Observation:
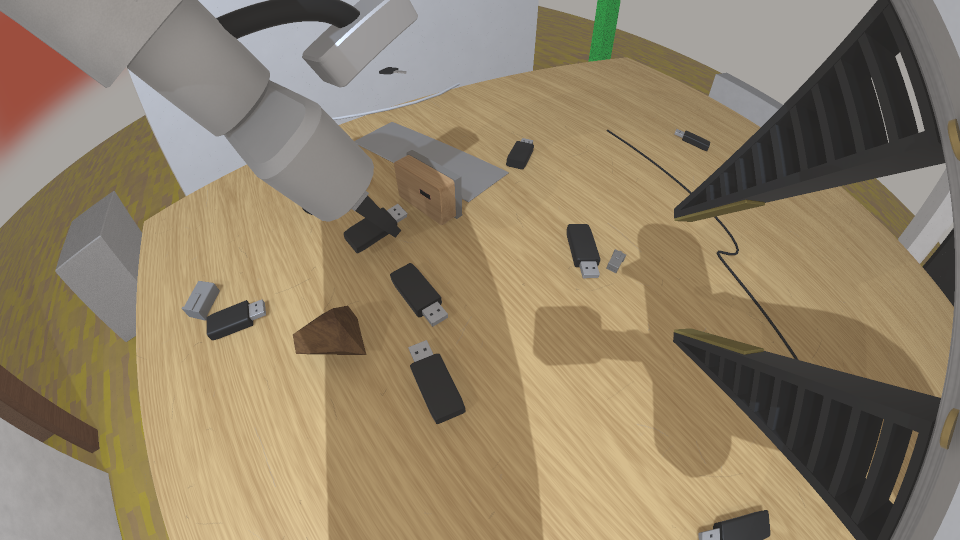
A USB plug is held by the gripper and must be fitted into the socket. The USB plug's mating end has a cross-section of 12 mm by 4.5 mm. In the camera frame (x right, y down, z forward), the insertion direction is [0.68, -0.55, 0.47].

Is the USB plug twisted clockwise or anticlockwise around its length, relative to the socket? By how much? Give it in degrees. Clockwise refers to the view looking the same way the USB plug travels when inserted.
Hard to tell from this view: probably between 41° clockwise and 10° clockwise. I'd look again from closer, or from another side.
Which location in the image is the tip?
(402, 210)
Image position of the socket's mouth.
(425, 194)
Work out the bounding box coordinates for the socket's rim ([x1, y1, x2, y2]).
[419, 188, 430, 200]
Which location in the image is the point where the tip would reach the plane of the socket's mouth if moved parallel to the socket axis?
(421, 198)
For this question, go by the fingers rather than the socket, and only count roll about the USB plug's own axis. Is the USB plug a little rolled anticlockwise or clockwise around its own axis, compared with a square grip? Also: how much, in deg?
Hard to tell from this view: probably between 37° clockwise and 7° clockwise. A closer look or another angle would help.
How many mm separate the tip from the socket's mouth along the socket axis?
18.9 mm
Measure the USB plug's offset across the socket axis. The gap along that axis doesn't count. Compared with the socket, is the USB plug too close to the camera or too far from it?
Too far
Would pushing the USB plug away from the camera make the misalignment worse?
Yes
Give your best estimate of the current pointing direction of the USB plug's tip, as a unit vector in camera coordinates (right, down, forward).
[0.69, -0.55, 0.47]
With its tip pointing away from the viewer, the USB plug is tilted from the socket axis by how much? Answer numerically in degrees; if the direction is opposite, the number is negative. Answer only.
-1
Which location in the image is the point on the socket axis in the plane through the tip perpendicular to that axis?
(405, 206)
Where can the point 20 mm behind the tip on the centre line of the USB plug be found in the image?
(381, 223)
